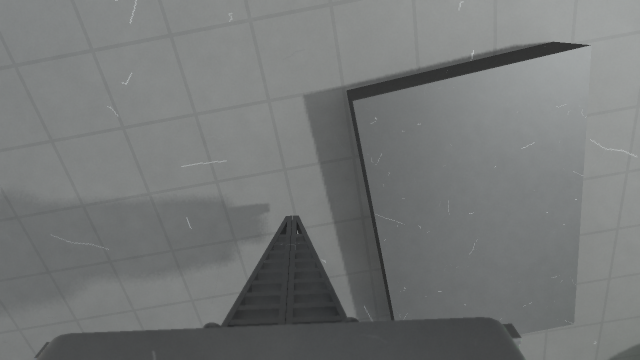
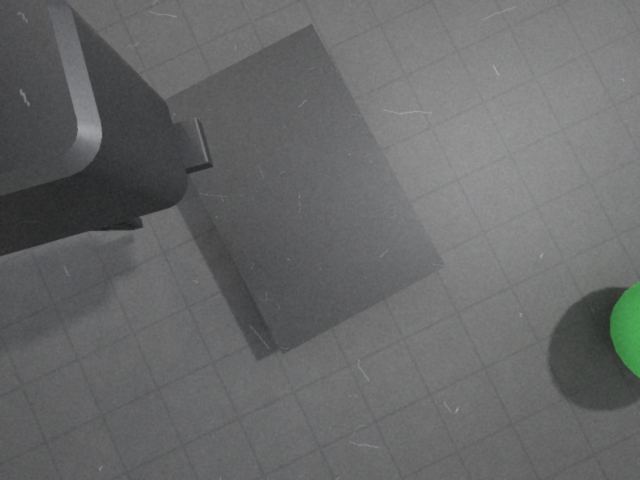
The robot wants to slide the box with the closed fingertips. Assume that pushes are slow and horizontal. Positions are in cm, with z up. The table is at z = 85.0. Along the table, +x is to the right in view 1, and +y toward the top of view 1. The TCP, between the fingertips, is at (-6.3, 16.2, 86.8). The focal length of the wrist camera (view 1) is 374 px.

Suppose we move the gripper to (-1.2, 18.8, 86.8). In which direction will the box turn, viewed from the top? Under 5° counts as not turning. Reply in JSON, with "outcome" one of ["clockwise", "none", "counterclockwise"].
{"outcome": "clockwise"}

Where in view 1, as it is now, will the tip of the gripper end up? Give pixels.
(410, 165)

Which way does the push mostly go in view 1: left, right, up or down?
right

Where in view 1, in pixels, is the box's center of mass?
(469, 216)
